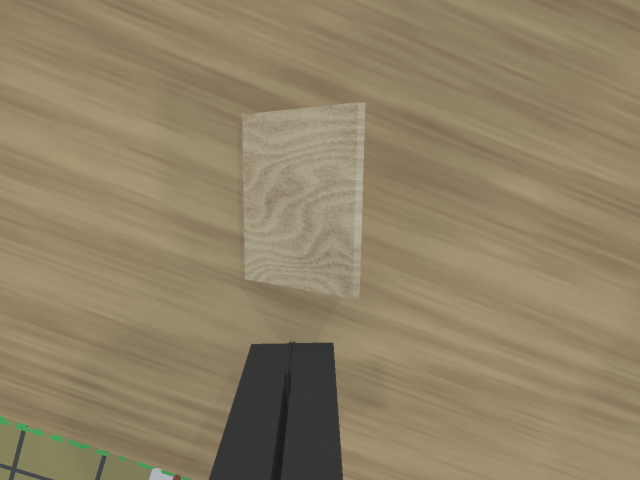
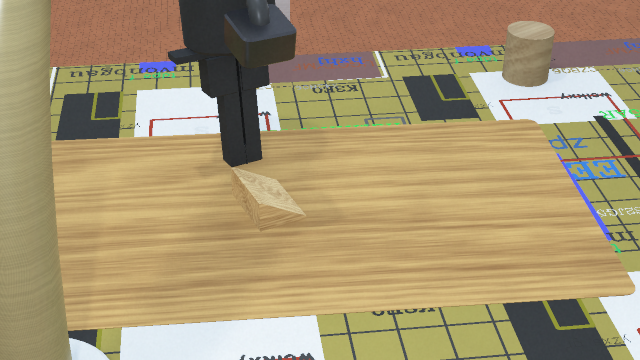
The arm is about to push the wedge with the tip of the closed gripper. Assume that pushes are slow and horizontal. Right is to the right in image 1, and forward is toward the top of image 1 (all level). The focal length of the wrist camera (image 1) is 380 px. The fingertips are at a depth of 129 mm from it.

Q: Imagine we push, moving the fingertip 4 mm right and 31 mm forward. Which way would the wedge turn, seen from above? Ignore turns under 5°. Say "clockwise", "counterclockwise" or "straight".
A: straight

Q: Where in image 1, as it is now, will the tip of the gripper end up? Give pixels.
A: [305, 272]

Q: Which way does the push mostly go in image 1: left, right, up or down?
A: up

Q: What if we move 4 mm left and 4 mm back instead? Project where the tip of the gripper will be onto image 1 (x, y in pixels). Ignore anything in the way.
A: [282, 374]

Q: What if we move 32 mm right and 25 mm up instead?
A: [405, 405]
